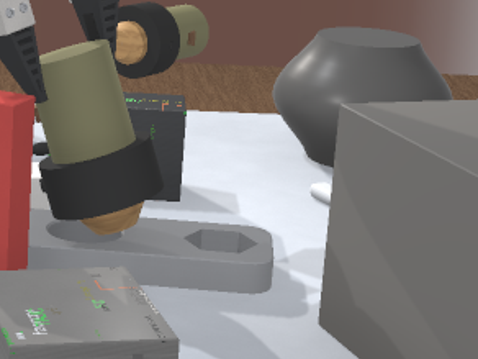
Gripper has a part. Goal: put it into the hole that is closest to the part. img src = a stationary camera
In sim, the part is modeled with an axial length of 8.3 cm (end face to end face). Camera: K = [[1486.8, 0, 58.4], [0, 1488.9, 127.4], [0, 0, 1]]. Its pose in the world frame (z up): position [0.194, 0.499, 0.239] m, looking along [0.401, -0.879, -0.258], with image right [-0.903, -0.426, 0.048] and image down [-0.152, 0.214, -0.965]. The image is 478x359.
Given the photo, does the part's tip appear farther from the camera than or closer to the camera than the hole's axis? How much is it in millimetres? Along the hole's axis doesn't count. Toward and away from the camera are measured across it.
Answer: Unclear from this view: probably between 17.0 mm closer and 7.0 mm closer. A closer look or another angle would help.
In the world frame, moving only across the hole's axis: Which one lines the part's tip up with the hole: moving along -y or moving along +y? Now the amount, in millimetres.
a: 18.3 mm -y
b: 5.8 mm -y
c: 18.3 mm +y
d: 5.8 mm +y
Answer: b
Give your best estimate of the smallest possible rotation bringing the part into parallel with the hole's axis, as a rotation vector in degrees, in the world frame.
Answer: [4, -19, 0]
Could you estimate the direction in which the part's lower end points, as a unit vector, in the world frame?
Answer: [-0.32, -0.06, -0.94]
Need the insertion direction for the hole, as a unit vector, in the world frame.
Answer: [0.00, 0.00, -1.00]
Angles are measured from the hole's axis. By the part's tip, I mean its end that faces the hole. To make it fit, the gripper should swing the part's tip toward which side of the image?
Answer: Left
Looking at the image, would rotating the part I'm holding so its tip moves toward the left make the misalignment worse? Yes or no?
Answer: No
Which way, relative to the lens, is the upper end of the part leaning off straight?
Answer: Away from the lens
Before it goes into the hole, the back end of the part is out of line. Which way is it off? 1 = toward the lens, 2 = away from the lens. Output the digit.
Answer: 2
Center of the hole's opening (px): (85, 229)
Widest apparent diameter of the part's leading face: 44 px
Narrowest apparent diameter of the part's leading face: 11 px
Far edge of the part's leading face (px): (116, 221)
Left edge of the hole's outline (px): (47, 227)
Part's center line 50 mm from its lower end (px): (86, 123)
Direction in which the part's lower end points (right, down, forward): [0.28, 0.95, 0.17]
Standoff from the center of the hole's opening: 6.5 mm
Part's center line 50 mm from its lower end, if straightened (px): (122, 121)
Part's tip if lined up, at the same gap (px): (85, 216)
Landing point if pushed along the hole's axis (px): (115, 240)
